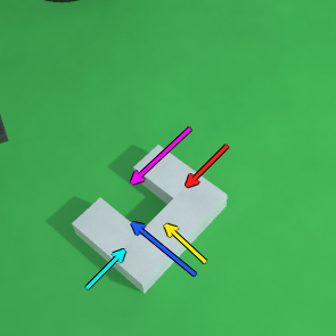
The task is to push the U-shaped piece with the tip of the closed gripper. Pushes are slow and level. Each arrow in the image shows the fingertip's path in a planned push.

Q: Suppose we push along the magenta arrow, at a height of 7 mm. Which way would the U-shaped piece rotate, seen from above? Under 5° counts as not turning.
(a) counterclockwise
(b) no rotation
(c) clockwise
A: a
